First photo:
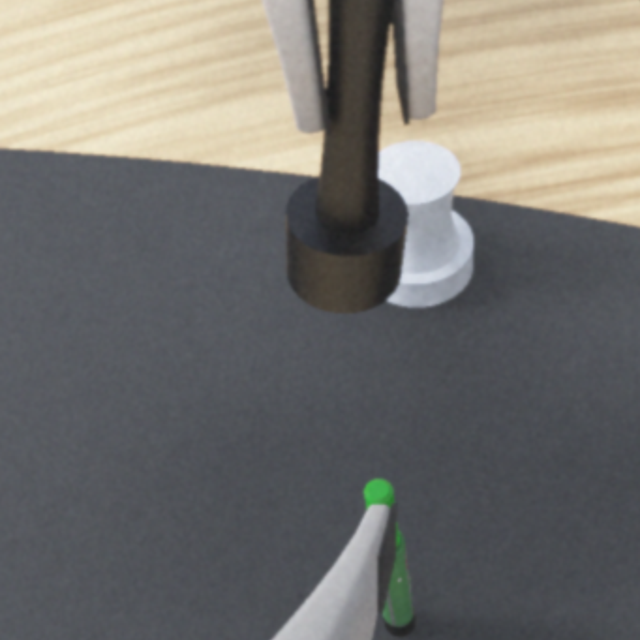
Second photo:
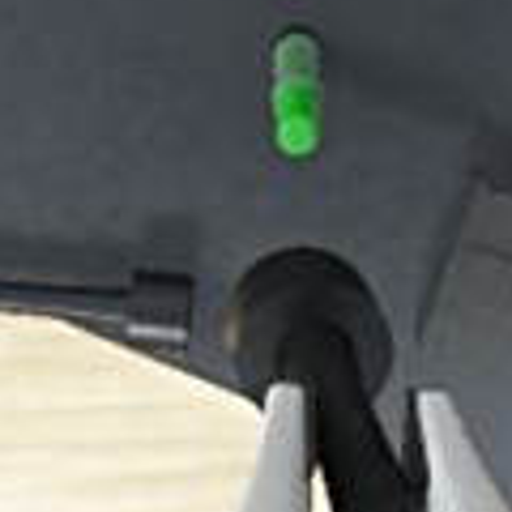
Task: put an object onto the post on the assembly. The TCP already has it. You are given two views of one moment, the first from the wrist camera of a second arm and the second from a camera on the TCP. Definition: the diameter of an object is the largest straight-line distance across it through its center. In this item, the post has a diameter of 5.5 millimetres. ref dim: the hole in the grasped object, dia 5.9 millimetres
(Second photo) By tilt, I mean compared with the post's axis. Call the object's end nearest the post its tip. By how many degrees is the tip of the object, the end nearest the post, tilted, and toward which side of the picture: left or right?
8° to the left
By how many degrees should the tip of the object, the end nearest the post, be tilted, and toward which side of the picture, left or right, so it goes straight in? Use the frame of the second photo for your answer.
8° to the right
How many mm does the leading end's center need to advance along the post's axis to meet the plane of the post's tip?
65.7 mm
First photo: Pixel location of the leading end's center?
[344, 271]
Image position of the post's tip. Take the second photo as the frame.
[298, 136]
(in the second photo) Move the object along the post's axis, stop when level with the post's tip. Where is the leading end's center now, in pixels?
[297, 158]
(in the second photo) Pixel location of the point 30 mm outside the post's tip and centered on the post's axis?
[299, 193]
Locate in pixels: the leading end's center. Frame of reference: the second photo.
[299, 317]
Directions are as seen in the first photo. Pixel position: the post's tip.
[378, 489]
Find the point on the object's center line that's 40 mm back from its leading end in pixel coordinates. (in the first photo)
[359, 19]
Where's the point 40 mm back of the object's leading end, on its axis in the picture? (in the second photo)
[367, 492]
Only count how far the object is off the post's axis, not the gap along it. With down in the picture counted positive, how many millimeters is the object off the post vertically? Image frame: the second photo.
3.2 mm
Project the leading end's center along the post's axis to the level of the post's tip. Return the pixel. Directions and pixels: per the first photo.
[380, 504]
